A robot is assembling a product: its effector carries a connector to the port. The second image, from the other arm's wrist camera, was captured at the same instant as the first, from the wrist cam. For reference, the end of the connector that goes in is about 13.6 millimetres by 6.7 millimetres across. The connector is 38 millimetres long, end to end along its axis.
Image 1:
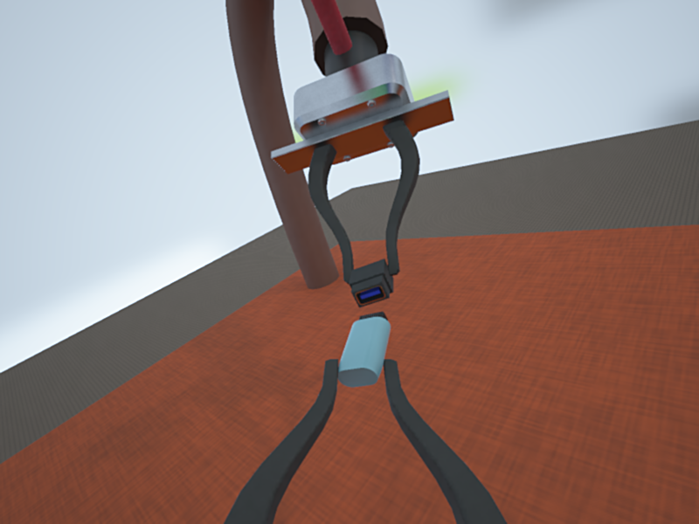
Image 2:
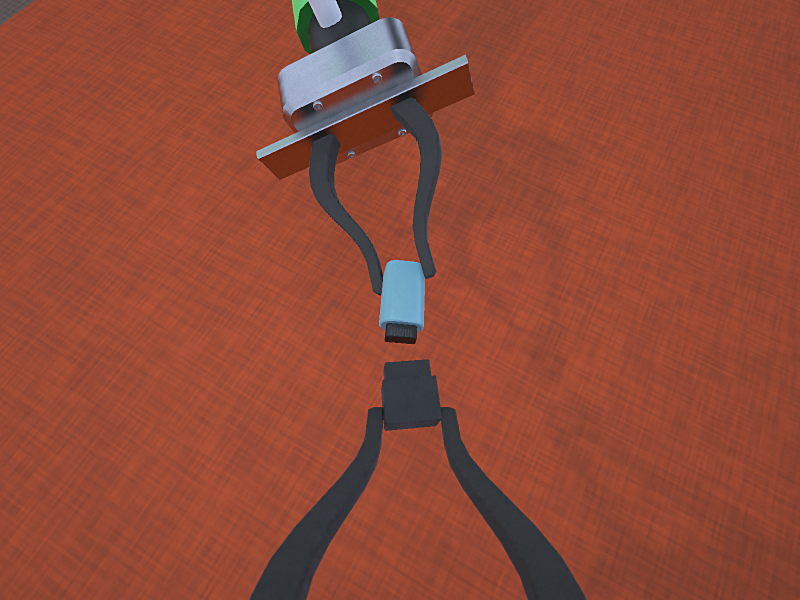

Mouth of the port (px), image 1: (370, 295)
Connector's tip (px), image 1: (373, 318)
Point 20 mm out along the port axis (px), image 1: (367, 317)
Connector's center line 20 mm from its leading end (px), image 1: (365, 346)
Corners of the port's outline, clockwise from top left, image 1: (355, 293), (379, 285), (385, 296), (360, 304)
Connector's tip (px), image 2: (400, 340)
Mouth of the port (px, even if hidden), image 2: (405, 364)
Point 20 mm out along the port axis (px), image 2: (400, 319)
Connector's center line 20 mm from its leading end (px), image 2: (402, 300)
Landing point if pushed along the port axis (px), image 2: (403, 369)
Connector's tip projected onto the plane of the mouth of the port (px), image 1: (375, 304)

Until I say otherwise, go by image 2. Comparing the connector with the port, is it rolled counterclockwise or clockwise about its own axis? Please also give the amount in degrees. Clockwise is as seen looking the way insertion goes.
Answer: 0 degrees

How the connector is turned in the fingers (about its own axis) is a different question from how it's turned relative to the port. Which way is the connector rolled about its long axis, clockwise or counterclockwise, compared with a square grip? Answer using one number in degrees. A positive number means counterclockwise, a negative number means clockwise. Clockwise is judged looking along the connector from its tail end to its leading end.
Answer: +25

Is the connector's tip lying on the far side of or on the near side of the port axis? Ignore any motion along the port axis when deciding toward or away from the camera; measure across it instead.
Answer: Far side

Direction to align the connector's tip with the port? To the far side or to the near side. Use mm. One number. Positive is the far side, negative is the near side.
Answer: -6

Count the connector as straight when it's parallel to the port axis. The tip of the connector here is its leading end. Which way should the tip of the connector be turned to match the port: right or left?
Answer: Right

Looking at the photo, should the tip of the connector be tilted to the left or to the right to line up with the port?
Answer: To the right.

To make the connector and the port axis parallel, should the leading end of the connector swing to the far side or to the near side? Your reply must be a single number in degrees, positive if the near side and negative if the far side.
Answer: -4

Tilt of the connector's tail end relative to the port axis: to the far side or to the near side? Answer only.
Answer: Far side
